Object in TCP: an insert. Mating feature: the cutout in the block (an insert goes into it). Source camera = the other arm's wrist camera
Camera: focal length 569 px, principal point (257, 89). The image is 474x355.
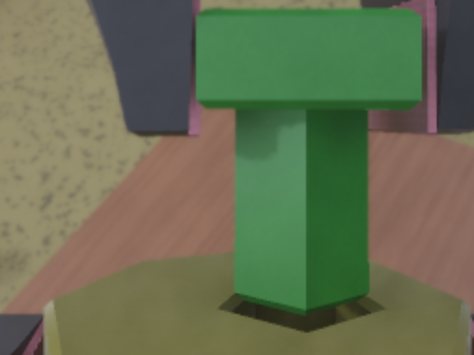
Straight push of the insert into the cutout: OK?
Yes. It's lined up and straight, so guide it straight in.

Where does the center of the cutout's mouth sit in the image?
(299, 299)

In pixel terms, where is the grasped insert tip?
(300, 294)

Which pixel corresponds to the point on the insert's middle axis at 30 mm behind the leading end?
(300, 56)

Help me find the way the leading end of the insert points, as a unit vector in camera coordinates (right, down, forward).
[0.00, 1.00, -0.04]

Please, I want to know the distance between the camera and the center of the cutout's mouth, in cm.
7.6 cm

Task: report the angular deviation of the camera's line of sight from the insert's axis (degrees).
72°

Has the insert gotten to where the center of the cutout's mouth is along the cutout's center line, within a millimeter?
yes

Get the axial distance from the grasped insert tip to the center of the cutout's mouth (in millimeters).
0.6 mm

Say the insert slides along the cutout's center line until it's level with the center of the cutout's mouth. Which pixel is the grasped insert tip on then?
(300, 299)

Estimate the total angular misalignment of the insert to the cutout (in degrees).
0°
